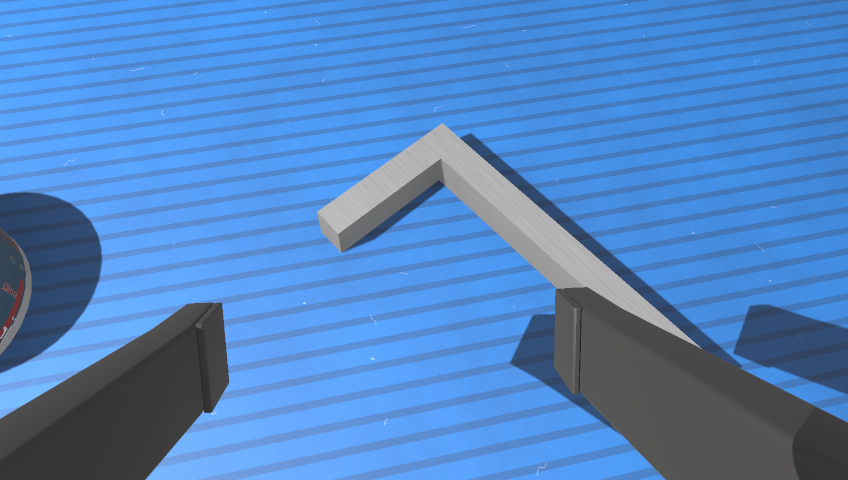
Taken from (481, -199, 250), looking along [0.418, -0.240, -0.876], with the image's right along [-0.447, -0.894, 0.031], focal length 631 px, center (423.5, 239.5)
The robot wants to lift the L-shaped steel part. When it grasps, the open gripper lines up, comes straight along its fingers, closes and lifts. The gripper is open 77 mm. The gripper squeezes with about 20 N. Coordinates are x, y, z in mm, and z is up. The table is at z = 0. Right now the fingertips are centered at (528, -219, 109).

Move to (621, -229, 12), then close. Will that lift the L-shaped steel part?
No.

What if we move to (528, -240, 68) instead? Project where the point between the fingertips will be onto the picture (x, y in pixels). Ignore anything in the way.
(458, 354)

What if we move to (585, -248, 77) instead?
(400, 185)

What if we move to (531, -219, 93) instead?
(388, 346)
